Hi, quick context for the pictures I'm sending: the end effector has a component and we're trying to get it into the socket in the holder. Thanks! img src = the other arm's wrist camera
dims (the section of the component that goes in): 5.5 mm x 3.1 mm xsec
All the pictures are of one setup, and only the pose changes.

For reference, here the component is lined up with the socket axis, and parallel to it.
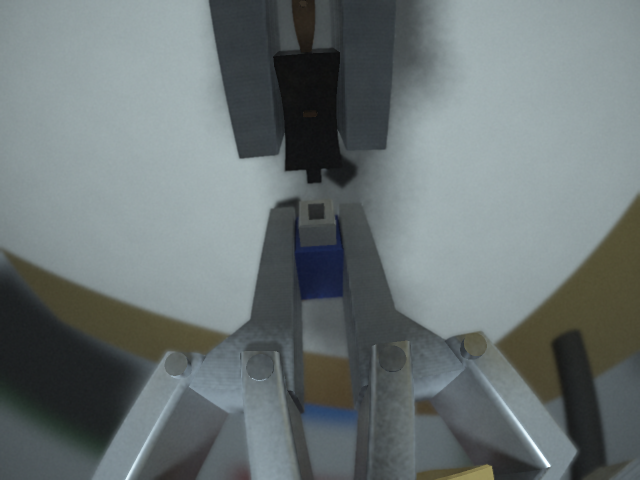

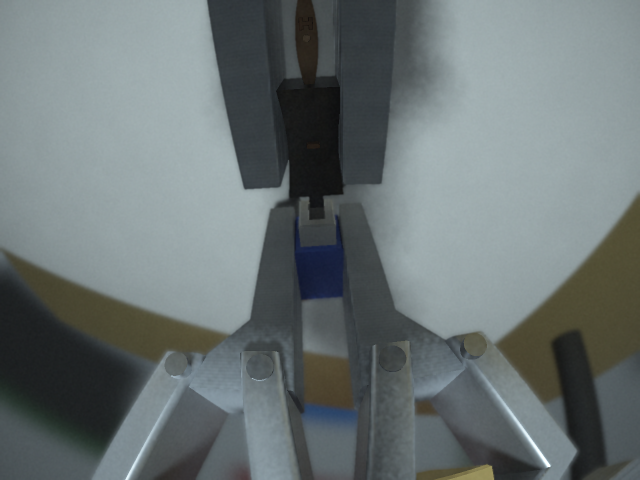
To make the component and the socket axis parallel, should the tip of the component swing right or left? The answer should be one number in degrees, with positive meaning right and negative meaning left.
0
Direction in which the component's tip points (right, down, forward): [0.04, 0.75, 0.66]

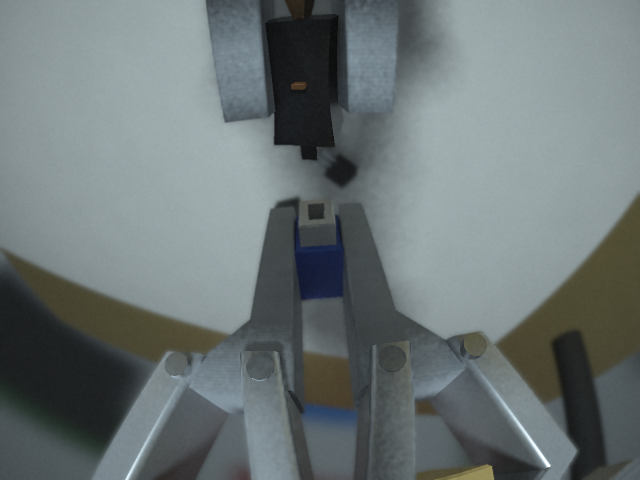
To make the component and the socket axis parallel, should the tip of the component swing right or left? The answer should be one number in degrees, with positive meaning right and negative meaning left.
-1
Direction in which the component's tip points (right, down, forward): [0.05, 0.68, 0.73]

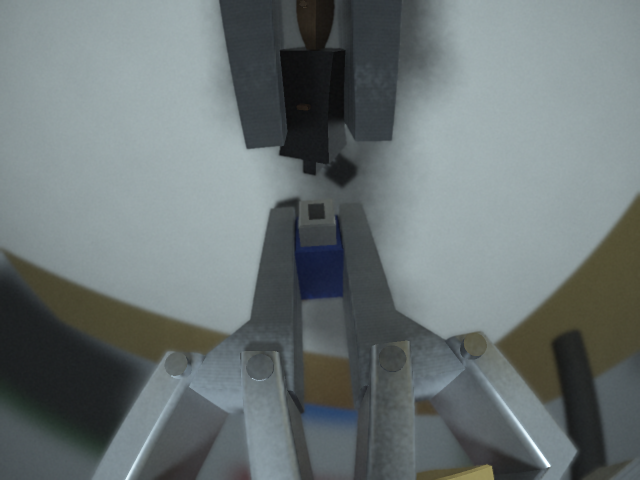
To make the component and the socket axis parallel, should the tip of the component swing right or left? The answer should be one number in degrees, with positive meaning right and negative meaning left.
4
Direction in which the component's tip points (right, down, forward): [-0.02, 0.76, 0.65]

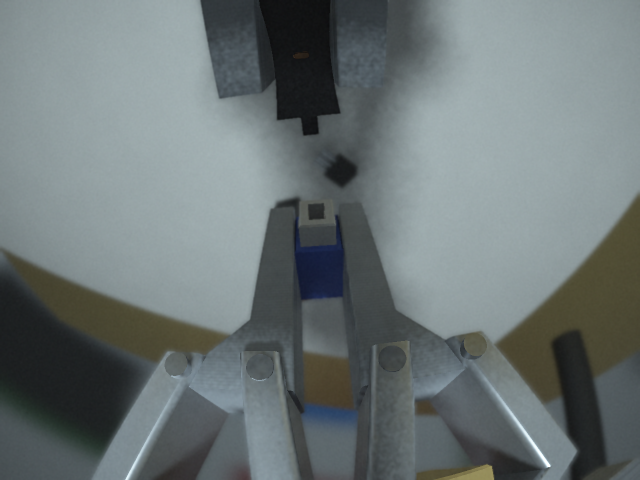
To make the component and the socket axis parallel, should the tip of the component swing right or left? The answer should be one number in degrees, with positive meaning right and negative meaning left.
-3
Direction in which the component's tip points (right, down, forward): [0.09, 0.72, 0.69]

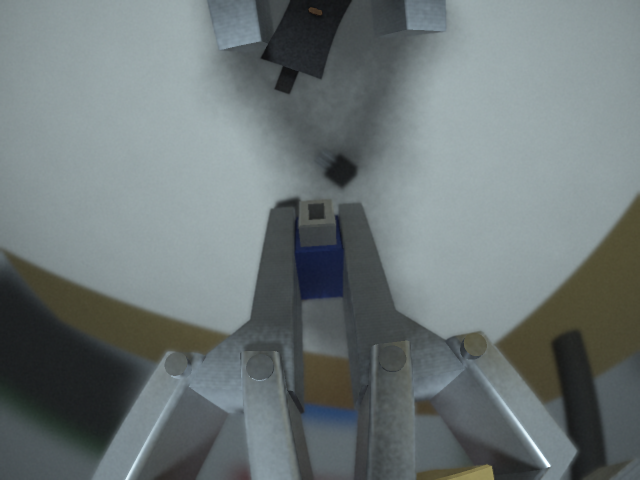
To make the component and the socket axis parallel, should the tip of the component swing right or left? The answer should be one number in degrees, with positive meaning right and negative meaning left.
25
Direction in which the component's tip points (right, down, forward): [-0.38, 0.75, 0.54]

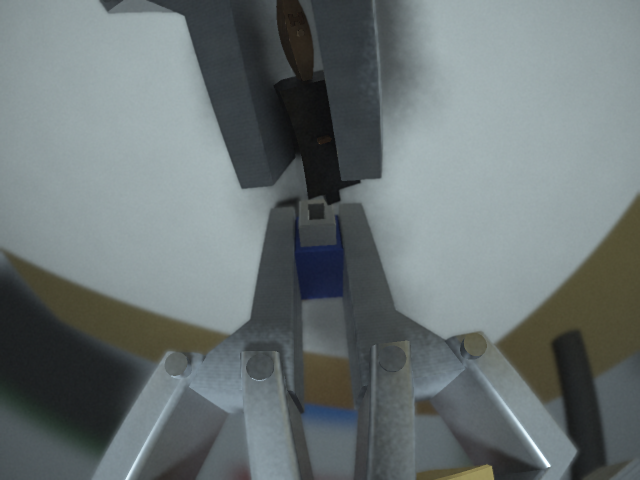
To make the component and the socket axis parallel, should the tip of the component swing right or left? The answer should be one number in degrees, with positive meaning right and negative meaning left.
-9
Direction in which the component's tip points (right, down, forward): [0.20, 0.74, 0.65]

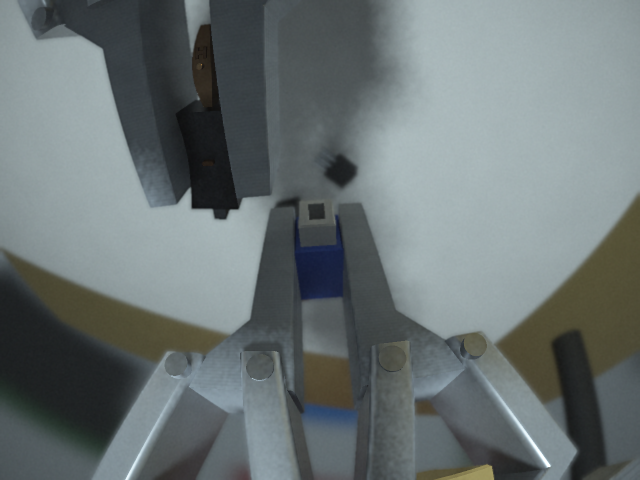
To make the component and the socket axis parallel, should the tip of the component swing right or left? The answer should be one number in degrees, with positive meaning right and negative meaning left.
7
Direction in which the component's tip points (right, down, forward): [-0.06, 0.78, 0.62]
